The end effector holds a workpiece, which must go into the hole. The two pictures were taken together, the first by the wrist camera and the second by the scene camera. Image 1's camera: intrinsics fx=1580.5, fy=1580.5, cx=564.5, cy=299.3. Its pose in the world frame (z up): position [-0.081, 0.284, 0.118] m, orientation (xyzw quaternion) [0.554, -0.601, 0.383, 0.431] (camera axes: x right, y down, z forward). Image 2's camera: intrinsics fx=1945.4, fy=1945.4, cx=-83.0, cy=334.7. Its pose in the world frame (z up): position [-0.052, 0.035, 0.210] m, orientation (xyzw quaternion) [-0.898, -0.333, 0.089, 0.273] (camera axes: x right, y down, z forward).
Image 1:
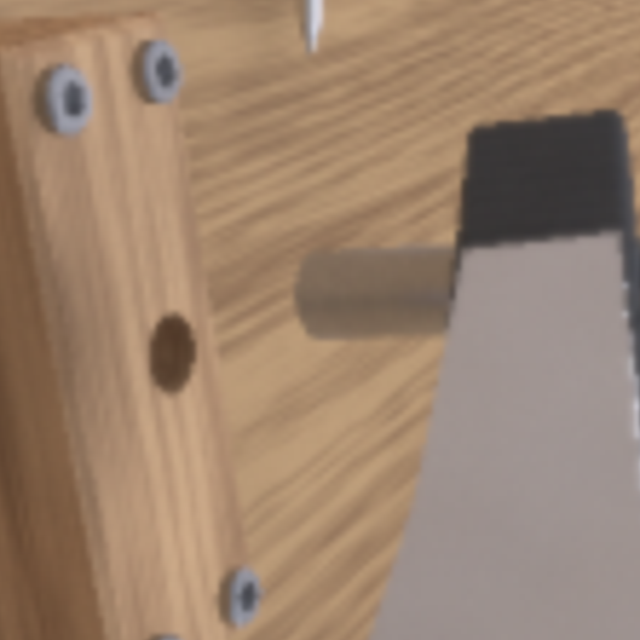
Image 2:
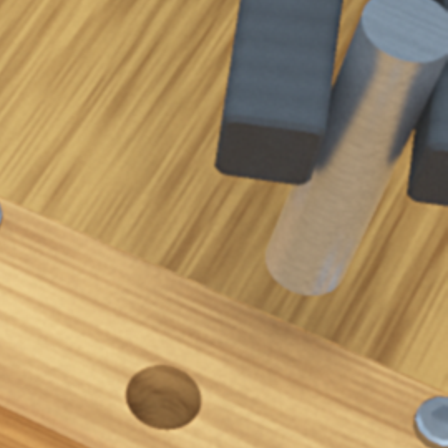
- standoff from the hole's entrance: 2.28 cm

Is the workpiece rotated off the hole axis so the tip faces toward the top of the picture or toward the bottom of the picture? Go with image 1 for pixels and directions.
down

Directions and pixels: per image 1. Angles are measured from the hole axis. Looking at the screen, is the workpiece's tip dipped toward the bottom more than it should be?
Yes
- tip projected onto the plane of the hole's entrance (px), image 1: [113, 291]
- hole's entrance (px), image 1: [172, 353]

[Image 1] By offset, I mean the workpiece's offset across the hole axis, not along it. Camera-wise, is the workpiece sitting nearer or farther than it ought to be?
nearer

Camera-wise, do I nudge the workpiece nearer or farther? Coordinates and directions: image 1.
farther
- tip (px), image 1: [318, 295]
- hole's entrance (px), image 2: [163, 397]

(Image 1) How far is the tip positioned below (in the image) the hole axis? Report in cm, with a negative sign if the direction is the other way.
-0.62

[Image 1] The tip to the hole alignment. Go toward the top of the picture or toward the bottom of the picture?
down
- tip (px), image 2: [305, 262]
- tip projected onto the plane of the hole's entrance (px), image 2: [267, 378]

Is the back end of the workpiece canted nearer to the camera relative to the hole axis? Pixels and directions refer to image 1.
yes

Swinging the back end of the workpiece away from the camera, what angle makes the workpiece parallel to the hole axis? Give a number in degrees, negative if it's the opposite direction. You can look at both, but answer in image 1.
3
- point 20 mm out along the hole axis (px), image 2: [188, 296]
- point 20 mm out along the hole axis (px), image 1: [343, 359]
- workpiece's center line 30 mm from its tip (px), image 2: [388, 71]
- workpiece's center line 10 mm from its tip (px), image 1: [413, 291]

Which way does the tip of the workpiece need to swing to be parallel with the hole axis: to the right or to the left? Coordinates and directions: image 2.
right

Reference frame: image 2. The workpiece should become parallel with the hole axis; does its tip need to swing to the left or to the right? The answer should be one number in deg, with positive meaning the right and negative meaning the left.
4
